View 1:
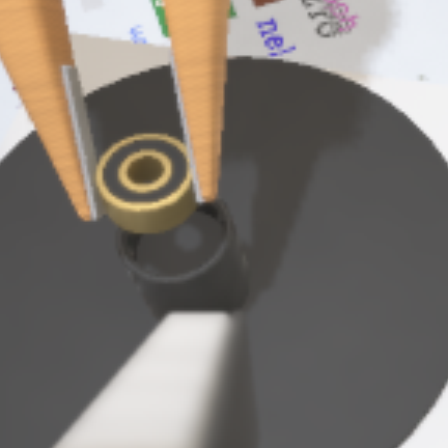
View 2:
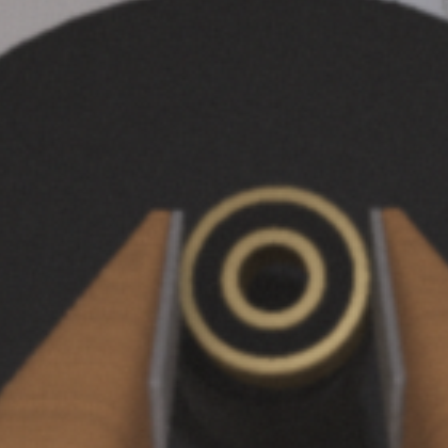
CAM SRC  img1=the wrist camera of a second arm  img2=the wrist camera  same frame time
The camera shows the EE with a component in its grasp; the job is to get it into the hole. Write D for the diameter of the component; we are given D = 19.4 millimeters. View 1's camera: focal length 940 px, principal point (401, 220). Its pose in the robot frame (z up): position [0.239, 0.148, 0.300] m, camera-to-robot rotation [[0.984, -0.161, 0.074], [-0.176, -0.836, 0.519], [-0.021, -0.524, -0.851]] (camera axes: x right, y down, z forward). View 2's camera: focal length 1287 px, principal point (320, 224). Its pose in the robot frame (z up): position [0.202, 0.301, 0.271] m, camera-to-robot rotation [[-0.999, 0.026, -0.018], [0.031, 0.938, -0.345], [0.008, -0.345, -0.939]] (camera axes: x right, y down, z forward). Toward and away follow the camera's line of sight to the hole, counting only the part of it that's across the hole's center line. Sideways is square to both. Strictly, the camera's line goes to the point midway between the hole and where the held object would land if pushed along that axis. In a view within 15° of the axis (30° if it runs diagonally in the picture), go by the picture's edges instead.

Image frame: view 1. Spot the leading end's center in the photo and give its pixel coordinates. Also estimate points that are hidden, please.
(152, 194)

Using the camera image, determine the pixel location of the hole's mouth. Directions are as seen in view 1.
(174, 231)

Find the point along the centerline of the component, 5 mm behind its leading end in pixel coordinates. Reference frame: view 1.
(148, 179)

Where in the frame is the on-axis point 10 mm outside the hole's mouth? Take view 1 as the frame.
(163, 205)

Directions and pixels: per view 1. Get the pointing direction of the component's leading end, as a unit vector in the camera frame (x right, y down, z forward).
[-0.04, 0.57, 0.82]

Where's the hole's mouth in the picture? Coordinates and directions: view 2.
(267, 310)

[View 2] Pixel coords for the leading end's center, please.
(280, 297)

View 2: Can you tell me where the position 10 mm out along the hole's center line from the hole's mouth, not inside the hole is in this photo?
(264, 283)

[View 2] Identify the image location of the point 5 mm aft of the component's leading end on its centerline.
(276, 285)

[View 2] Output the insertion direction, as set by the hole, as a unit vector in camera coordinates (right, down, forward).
[-0.01, 0.35, 0.94]

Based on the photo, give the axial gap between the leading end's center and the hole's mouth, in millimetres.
12 mm

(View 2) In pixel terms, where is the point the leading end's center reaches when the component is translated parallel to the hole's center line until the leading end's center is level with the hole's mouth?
(282, 327)

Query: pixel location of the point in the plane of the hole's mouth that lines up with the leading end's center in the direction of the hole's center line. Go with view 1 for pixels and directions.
(165, 224)

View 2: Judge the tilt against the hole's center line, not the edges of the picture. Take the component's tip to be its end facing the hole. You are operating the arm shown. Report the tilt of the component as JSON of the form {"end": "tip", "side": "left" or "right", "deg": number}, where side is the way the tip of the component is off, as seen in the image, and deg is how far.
{"end": "tip", "side": "right", "deg": 4}

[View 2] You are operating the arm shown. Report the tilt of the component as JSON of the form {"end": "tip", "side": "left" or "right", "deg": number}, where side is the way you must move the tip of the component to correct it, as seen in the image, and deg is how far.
{"end": "tip", "side": "left", "deg": 4}

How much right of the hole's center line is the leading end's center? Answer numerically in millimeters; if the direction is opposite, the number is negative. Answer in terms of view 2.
2

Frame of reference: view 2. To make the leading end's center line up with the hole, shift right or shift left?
left

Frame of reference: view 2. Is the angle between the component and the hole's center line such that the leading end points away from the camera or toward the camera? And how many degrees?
away, 2 deg

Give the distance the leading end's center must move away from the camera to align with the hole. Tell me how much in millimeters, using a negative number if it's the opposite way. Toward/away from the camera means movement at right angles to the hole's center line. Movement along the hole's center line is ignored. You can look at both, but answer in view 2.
2

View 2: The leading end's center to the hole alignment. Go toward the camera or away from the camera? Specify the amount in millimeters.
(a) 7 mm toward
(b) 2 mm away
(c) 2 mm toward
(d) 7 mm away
b

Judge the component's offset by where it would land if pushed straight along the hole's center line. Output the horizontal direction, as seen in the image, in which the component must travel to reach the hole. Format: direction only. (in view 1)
right

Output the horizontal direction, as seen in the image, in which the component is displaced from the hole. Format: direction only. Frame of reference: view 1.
left
